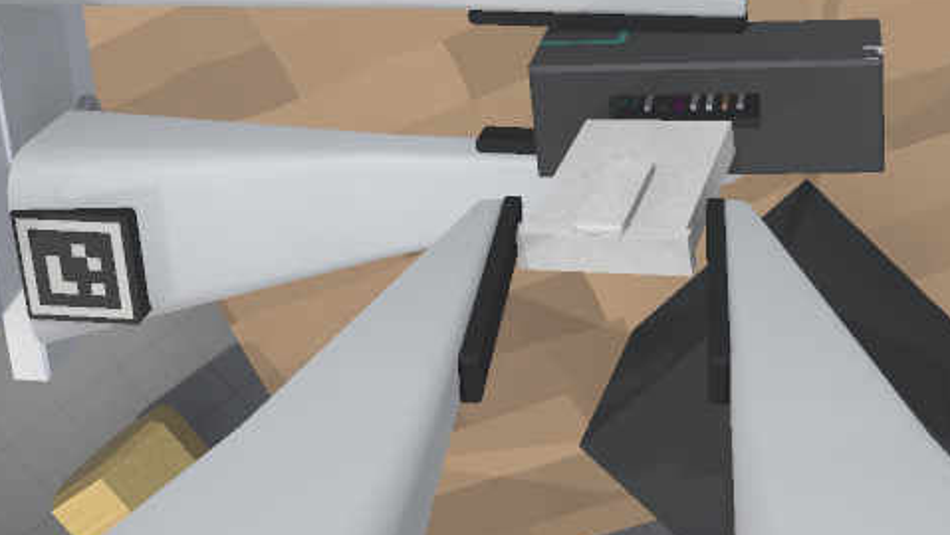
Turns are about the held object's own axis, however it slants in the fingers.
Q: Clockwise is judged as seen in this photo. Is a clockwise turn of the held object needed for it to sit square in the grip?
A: Yes
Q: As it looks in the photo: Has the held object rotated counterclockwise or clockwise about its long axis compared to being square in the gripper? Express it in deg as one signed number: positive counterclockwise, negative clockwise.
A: 7
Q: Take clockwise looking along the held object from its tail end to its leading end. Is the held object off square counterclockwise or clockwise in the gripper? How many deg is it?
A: 7° counterclockwise
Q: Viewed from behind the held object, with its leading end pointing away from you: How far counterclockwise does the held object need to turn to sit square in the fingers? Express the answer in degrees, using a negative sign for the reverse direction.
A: -7
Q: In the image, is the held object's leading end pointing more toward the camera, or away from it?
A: Away
